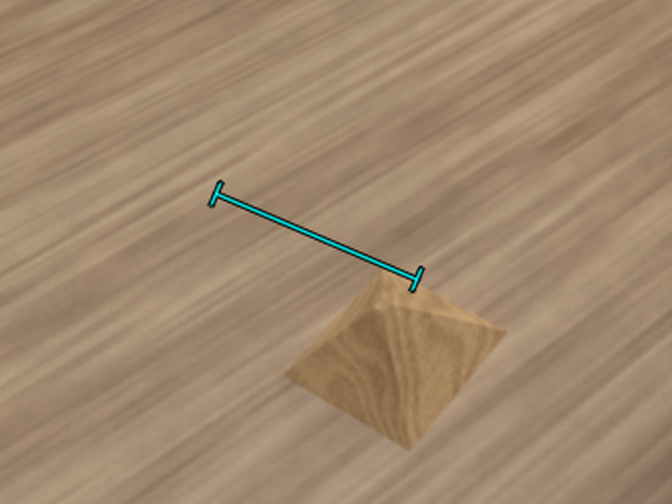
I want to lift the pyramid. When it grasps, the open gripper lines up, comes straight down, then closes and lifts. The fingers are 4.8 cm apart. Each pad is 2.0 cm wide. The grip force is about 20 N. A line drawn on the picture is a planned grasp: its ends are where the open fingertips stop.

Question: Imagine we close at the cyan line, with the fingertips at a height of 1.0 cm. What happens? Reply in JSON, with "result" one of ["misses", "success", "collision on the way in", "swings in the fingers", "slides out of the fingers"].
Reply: {"result": "collision on the way in"}
